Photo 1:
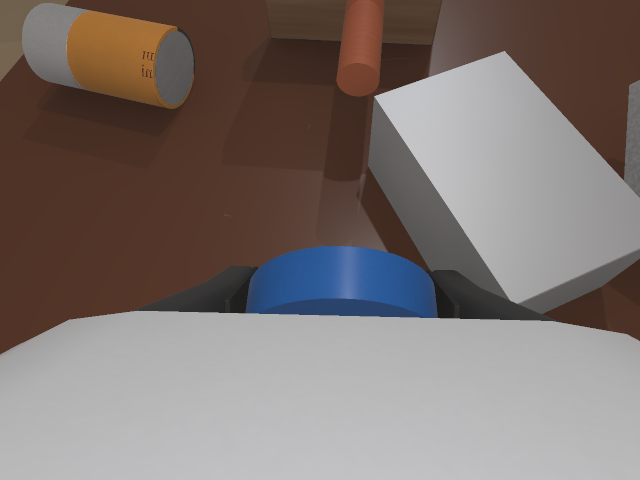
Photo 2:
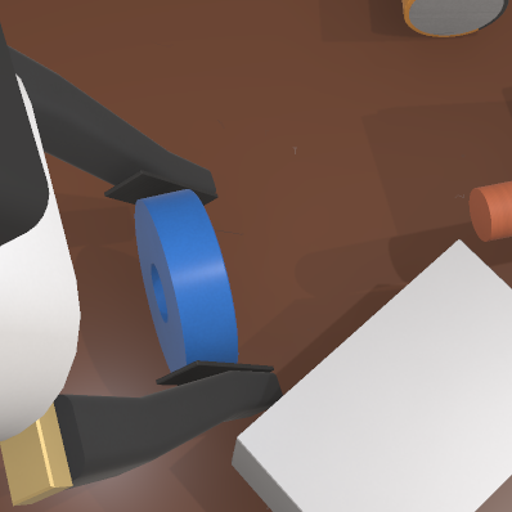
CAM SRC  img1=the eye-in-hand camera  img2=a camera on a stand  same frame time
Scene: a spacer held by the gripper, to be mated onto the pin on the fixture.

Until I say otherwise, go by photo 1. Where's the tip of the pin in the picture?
(357,80)
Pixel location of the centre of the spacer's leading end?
(341,293)
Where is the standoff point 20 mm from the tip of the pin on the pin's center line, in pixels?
(353,124)
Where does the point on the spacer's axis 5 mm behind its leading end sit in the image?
(340,310)
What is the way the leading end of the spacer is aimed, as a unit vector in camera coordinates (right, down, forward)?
[0.04, -0.84, 0.55]
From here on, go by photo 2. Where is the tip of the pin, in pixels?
(480,214)
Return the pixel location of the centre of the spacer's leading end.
(208,281)
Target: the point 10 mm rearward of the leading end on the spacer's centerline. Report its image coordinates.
(172,290)
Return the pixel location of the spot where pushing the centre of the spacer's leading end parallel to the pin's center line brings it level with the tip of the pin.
(473,229)
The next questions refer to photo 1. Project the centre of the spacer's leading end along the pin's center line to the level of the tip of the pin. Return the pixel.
(359,97)
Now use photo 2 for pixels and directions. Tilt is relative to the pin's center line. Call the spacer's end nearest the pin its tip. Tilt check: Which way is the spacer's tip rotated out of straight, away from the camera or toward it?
The tip is rotated 6° away from the camera.
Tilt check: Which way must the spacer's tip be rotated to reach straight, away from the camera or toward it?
The tip must be rotated 6° toward the camera.
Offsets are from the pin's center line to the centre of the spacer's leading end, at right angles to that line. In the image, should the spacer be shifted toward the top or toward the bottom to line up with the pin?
Toward the top
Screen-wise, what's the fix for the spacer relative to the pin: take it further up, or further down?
Take it further up on the screen.
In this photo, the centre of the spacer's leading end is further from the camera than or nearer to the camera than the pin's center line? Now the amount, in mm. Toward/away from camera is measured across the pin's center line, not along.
further, 7.4 mm
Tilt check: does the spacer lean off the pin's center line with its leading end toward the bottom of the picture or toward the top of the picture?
up
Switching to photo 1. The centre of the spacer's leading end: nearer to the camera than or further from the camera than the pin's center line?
further
